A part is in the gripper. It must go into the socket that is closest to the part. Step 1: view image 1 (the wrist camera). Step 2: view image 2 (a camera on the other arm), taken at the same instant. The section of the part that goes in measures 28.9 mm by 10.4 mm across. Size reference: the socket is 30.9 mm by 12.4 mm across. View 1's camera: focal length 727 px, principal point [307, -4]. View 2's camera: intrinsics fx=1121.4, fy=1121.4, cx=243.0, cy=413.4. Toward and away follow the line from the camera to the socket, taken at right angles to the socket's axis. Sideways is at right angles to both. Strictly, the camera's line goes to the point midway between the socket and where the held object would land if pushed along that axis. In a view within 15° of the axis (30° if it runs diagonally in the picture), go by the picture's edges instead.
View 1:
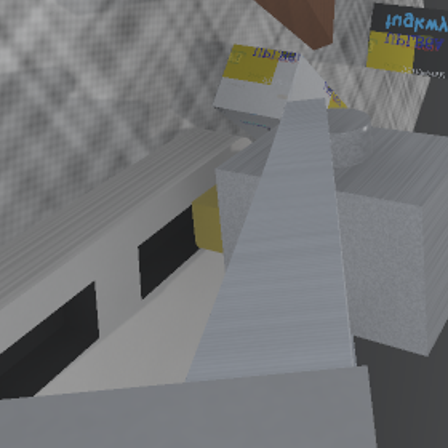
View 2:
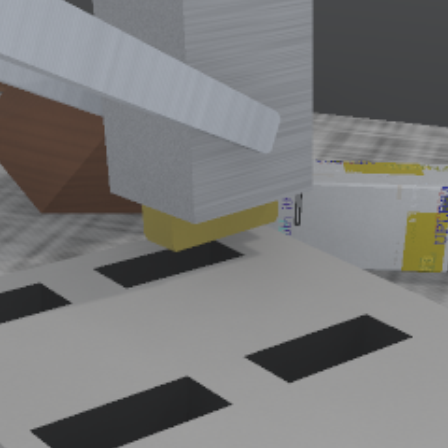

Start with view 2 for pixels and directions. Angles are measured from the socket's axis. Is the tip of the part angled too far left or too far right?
Too far right
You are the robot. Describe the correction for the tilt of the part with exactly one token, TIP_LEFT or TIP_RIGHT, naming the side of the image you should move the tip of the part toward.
TIP_LEFT
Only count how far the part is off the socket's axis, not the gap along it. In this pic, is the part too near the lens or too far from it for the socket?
Too far
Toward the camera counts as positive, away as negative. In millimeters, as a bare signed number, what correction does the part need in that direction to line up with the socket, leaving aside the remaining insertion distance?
11.5
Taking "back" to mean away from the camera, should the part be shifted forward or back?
forward
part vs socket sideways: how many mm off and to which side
9.0 mm, right
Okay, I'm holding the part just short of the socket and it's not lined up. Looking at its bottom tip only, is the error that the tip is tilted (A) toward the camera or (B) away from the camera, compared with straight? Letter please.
A
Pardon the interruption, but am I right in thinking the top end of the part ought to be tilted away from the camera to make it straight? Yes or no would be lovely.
No
